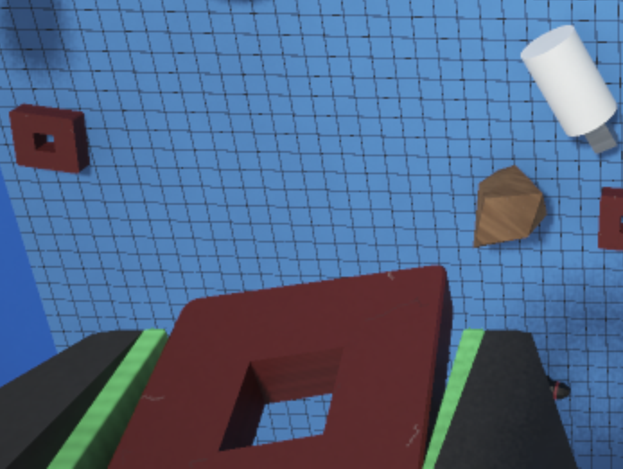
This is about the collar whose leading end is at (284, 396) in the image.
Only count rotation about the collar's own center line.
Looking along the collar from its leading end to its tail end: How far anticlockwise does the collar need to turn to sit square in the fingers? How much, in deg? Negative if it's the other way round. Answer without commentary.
-10
